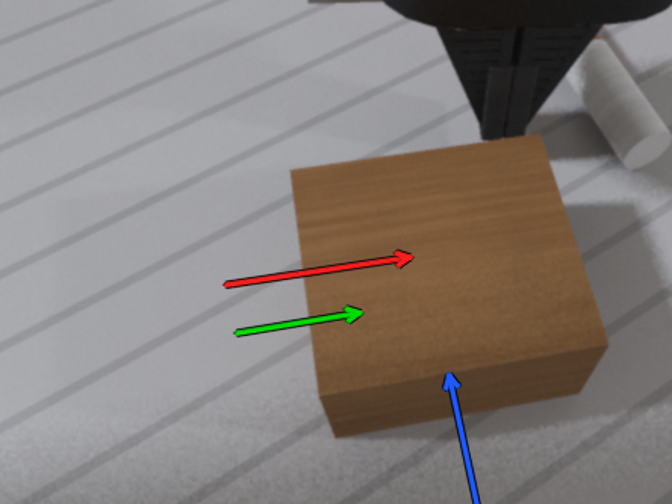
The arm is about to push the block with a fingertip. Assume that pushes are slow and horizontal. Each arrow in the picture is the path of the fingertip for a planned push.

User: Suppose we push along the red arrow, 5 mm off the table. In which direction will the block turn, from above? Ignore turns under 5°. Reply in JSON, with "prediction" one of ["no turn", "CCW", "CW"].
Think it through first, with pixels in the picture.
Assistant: The push goes from [226, 284] to [409, 257].
In the picture, it goes mostly right.
The center of mass is at [438, 285]. Projected to the push's height, it's at [437, 304].
The push's line passes above the center of mass.
Pushing right, above the center of mass, turns it clockwise.
Answer: {"prediction": "CW"}
